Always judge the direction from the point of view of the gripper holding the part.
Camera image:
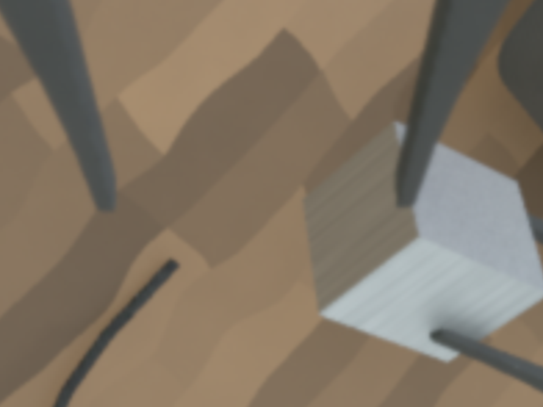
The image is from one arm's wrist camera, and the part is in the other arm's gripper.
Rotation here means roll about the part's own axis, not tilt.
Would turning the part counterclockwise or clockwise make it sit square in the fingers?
counterclockwise
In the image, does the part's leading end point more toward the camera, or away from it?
toward
